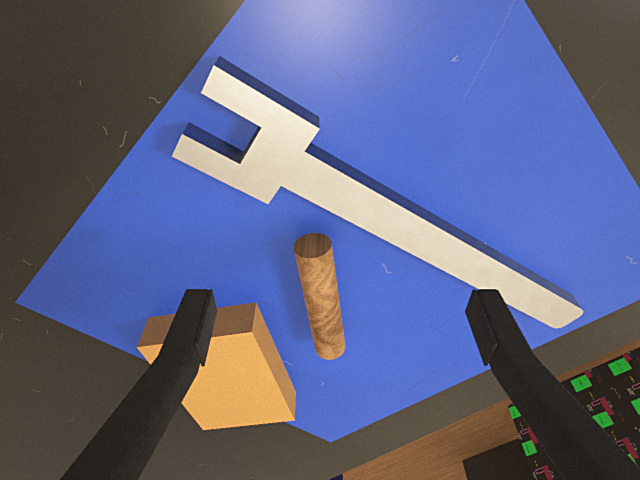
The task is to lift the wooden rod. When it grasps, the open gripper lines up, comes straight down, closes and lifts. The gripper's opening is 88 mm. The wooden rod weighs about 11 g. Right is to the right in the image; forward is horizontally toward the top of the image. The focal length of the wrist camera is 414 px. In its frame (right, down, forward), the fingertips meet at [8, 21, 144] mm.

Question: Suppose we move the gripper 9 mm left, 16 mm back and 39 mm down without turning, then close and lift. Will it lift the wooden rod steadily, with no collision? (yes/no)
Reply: no

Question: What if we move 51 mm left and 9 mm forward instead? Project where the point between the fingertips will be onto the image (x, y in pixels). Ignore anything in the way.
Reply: [189, 282]

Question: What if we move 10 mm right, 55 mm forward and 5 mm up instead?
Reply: [391, 170]
